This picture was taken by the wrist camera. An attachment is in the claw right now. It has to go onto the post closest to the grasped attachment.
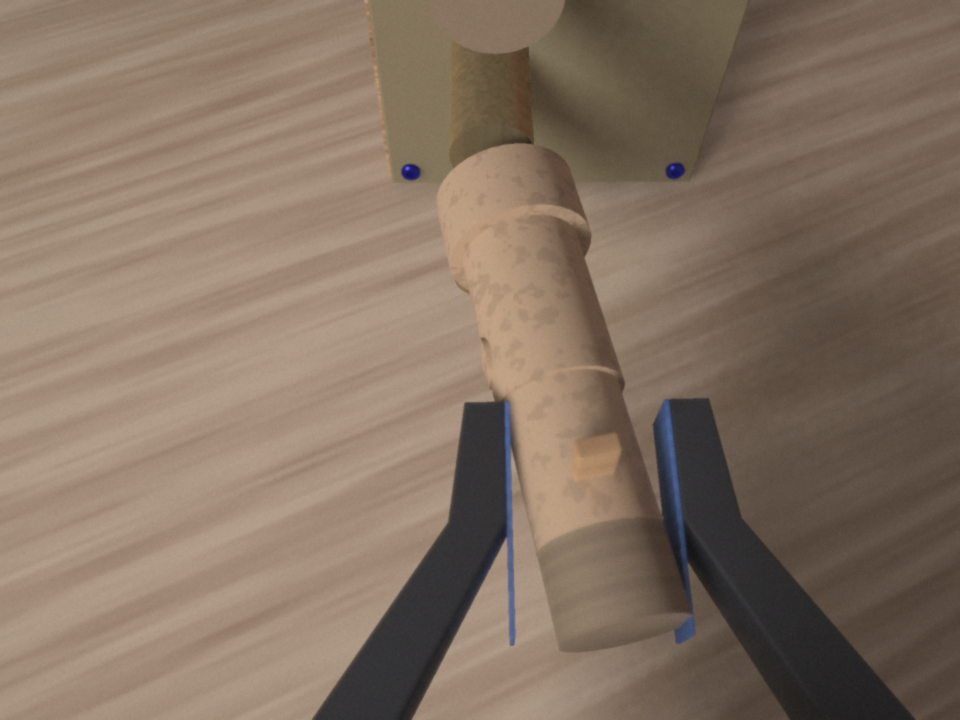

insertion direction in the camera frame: [-0.01, -0.87, 0.49]
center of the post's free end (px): (491, 155)
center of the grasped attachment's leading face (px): (504, 193)
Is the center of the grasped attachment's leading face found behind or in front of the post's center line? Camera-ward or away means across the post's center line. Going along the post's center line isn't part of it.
behind
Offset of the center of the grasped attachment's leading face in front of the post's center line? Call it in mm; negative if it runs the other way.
-4
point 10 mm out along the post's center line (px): (492, 205)
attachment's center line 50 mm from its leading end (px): (585, 487)
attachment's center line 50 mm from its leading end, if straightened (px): (512, 494)
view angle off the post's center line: 46°
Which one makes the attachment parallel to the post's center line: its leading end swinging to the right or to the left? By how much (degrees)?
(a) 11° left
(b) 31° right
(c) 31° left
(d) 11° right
d
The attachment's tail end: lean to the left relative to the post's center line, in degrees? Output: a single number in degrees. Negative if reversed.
-11
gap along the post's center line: 4 mm
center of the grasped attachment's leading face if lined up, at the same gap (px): (492, 174)
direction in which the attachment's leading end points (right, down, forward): [-0.19, -0.85, 0.49]
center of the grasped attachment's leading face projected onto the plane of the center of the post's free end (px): (503, 175)
